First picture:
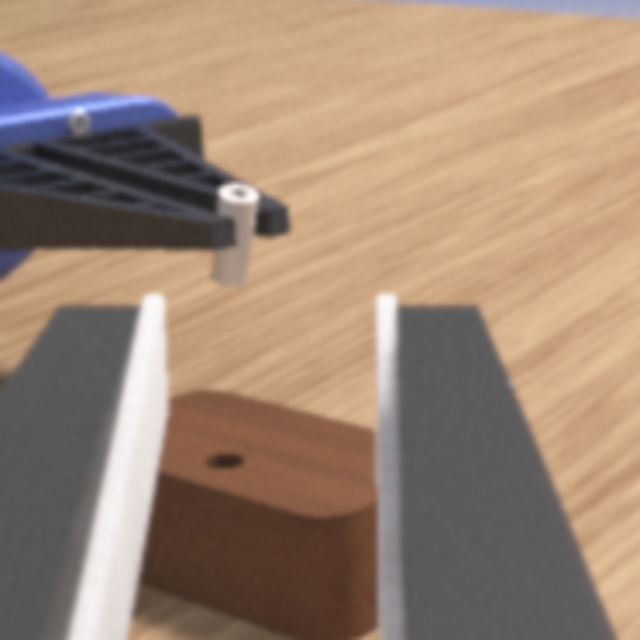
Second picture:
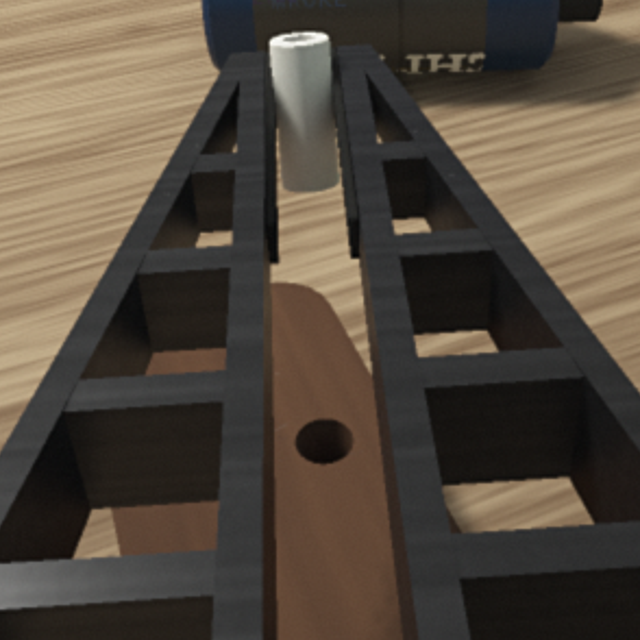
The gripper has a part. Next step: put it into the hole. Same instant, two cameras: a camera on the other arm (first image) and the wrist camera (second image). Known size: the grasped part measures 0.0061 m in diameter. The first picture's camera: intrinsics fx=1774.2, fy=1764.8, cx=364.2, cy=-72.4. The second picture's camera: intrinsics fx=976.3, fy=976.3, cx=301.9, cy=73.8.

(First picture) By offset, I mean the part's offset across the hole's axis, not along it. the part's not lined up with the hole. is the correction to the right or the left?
to the left
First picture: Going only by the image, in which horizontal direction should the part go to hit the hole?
Leftward
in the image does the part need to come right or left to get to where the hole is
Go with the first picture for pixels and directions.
left
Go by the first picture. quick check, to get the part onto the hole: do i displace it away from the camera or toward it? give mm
away from the camera, 3 mm
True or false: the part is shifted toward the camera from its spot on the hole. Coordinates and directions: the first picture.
True
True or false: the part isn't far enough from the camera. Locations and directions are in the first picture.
True
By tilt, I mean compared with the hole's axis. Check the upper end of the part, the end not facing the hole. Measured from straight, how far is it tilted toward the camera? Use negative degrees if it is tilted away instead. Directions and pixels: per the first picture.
11°
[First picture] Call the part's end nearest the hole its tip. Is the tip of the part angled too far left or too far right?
Too far left
